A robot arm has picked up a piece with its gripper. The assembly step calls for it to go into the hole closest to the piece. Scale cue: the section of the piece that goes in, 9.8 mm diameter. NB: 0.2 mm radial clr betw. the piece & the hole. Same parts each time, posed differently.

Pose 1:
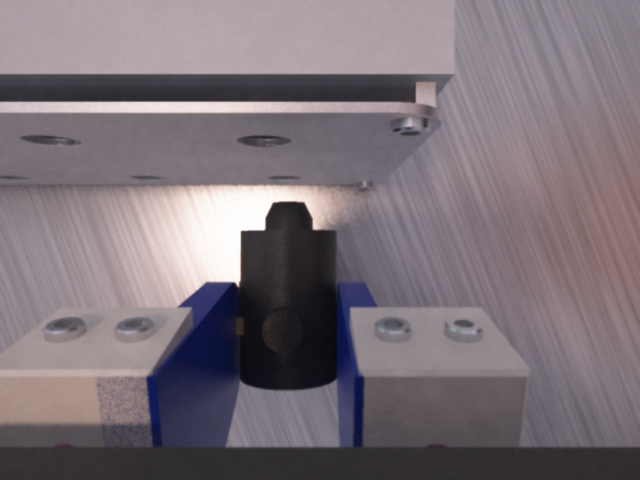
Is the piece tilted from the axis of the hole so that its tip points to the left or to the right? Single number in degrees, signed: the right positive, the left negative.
0.0
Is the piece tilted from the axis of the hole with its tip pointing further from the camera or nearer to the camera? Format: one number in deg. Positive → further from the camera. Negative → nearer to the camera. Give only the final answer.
0.0

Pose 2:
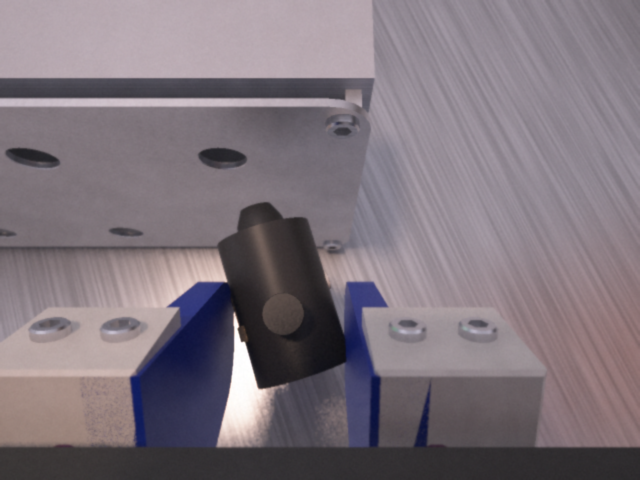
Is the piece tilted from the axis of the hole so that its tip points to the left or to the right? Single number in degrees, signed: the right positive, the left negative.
-18.3
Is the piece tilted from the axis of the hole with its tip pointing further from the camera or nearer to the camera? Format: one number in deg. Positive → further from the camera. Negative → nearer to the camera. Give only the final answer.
-4.1

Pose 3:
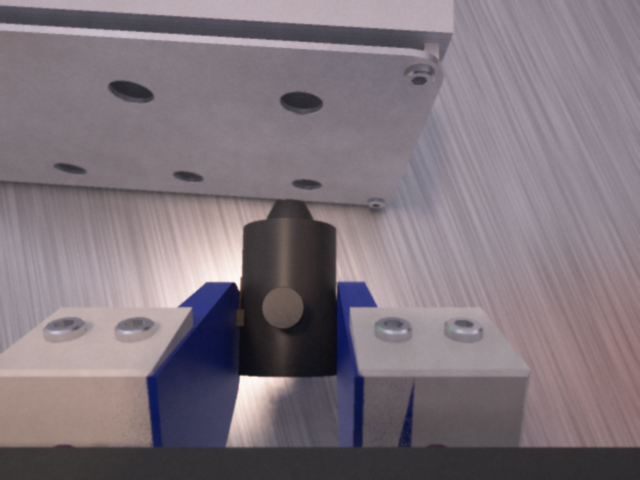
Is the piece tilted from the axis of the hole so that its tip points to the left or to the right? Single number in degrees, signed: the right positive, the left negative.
-4.2
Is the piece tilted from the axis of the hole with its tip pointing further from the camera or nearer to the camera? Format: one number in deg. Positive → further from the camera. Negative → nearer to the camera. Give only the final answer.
-2.1
